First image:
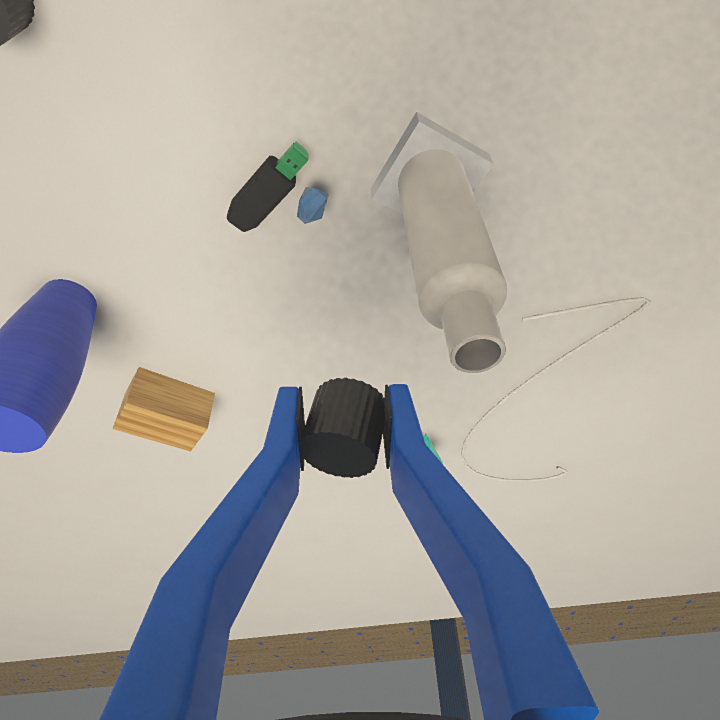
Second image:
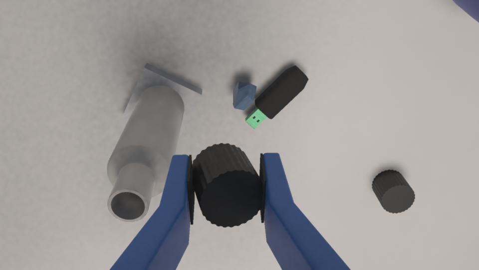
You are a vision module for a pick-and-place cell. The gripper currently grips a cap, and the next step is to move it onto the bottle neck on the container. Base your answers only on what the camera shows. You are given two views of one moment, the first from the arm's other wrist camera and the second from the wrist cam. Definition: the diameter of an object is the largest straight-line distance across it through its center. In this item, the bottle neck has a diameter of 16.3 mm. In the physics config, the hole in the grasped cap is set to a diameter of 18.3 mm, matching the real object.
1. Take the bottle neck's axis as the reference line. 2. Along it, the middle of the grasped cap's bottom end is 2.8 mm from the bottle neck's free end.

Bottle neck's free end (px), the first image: (478, 355)
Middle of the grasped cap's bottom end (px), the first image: (351, 402)
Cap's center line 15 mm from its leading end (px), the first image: (340, 442)
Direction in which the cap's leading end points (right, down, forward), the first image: [0.20, -0.72, 0.67]
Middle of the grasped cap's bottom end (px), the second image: (220, 170)
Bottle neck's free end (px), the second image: (127, 206)
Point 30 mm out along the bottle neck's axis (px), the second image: (110, 259)
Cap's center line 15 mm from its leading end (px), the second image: (229, 191)
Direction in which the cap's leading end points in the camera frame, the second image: [-0.26, -0.42, 0.87]
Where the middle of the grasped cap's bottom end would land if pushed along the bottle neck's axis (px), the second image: (220, 166)
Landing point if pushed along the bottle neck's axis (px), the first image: (351, 395)
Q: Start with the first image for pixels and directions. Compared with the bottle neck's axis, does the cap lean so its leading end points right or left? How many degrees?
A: Right, 13.1°
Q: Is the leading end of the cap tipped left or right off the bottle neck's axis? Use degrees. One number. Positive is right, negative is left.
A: 13.1
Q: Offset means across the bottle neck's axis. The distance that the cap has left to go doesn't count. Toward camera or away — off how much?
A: 10.4 mm away from the camera.
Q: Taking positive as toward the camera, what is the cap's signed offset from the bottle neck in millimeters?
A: -10.4 mm
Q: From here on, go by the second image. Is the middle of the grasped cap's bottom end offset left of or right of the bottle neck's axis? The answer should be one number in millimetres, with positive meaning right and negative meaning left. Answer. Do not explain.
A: 32.1
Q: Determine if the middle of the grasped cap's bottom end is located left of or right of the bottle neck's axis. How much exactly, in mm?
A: Right, 32.1 mm
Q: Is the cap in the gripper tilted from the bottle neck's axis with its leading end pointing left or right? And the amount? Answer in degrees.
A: Left, 12.9°
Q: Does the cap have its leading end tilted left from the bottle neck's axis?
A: Yes
